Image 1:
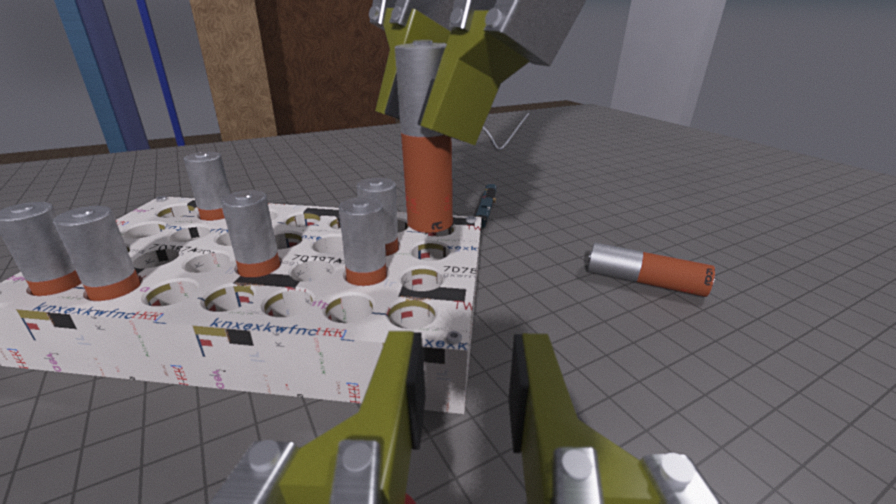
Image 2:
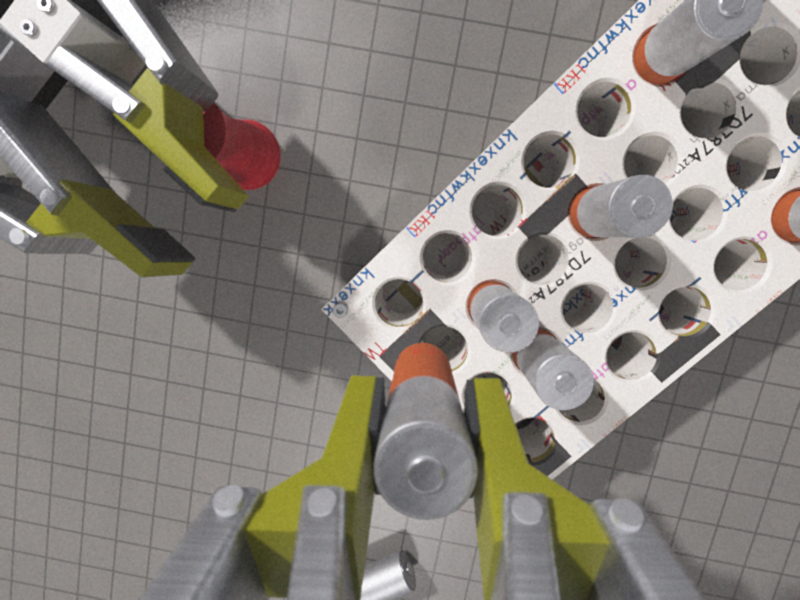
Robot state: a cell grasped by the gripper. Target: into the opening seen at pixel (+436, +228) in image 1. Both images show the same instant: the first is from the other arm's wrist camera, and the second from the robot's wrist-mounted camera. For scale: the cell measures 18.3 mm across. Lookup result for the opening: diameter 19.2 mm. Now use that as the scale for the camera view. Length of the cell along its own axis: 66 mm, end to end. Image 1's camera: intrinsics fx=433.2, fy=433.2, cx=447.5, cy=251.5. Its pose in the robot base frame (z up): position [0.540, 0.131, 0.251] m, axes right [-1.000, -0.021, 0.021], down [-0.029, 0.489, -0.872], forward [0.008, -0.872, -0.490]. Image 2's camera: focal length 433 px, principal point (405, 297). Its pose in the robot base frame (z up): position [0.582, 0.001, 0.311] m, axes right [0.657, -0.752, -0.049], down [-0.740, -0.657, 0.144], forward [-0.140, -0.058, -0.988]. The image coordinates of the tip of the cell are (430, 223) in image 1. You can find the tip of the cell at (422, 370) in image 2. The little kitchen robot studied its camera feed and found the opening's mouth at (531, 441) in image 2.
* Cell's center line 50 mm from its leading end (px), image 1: (424, 93)
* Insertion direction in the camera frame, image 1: [-0.02, 0.87, 0.49]
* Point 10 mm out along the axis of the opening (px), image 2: (537, 453)
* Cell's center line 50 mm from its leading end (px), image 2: (424, 435)
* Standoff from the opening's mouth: 31.0 mm
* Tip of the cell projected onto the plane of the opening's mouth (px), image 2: (423, 346)
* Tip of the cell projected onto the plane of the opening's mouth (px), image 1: (430, 286)
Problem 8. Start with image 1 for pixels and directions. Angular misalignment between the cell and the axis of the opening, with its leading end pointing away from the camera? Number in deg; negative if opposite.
0.6
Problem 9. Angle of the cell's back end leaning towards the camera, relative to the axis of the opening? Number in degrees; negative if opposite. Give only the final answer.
0.6
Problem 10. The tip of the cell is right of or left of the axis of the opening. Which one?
Left
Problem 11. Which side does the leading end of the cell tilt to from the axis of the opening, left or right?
Right
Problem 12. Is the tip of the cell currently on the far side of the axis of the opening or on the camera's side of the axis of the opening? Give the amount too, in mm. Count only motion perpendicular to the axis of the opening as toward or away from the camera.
Camera's side, 58.5 mm
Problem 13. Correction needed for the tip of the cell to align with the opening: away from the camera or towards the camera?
Away
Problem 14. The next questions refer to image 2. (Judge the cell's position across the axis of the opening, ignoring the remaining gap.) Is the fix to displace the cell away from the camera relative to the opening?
Yes
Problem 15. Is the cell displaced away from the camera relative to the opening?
No
